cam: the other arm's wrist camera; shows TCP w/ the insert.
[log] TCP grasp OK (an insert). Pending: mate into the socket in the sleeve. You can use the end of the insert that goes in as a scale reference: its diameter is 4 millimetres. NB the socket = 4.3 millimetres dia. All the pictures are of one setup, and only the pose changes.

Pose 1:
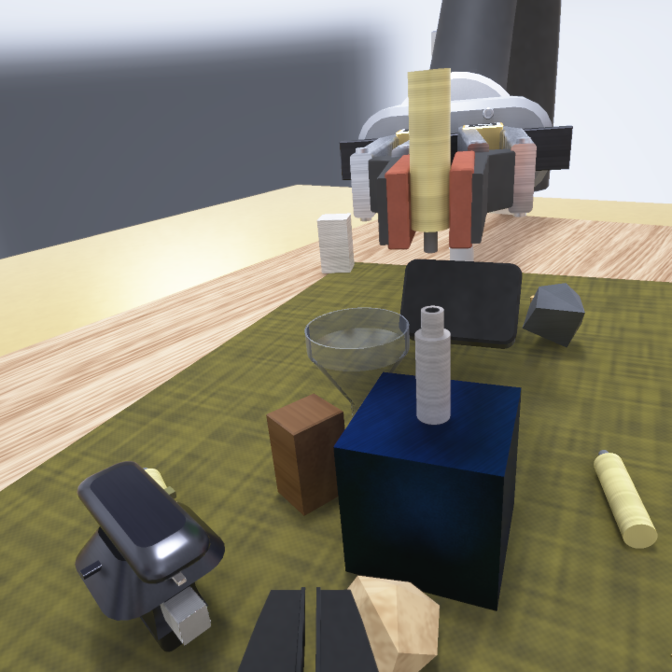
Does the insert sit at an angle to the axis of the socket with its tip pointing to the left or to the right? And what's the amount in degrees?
0°
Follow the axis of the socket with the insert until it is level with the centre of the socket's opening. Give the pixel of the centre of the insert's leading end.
(431, 312)

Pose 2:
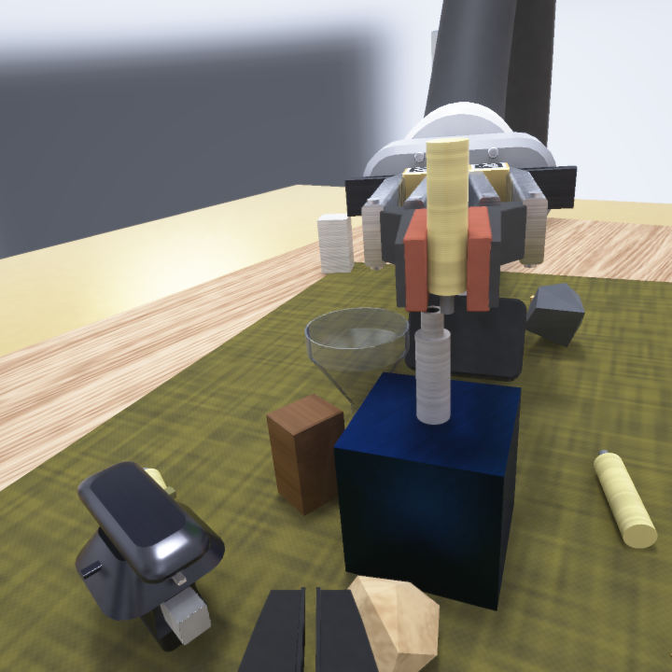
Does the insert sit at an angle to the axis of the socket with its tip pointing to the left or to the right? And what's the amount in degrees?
0°
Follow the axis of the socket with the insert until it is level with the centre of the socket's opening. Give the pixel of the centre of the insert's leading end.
(447, 318)

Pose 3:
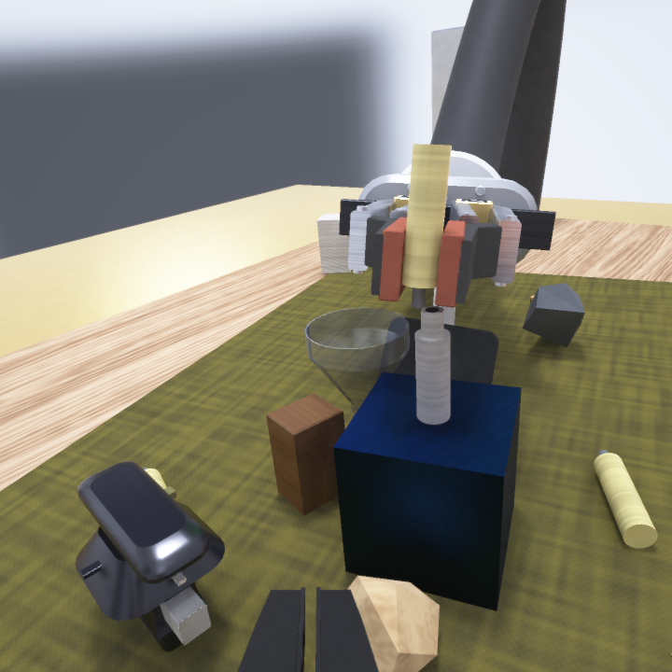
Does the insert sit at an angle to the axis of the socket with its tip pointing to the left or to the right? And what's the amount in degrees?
left, 6°
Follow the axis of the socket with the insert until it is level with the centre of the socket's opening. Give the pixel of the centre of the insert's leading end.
(417, 307)

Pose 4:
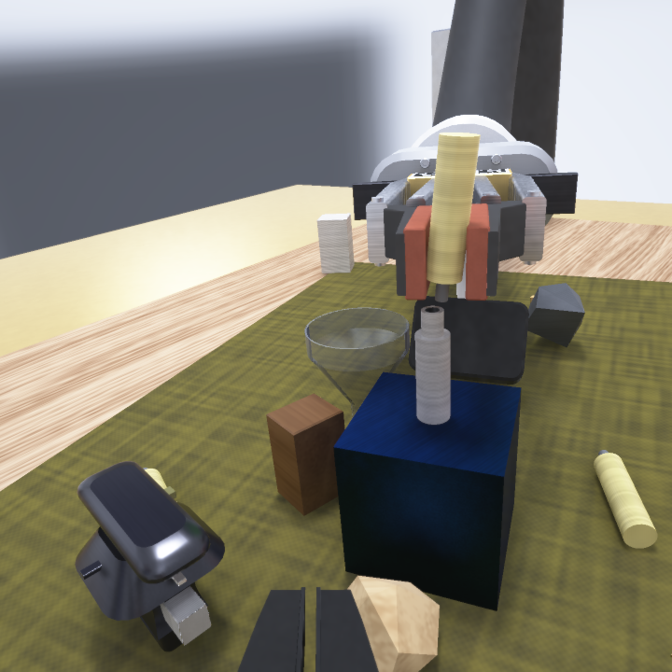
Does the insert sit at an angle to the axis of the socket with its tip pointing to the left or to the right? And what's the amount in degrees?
left, 6°
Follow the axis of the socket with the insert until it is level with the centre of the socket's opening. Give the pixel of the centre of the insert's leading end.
(441, 309)

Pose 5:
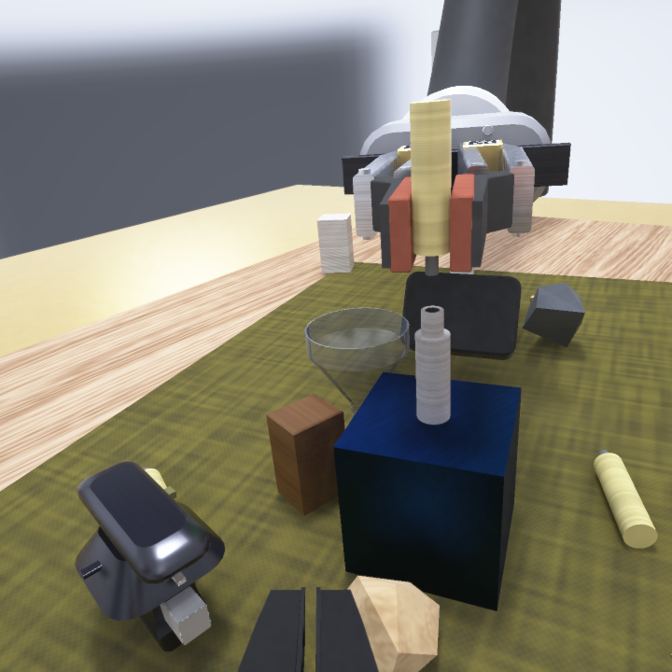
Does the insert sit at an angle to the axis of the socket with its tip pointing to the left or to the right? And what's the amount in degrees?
0°
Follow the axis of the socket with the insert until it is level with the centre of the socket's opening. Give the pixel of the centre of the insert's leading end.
(432, 309)
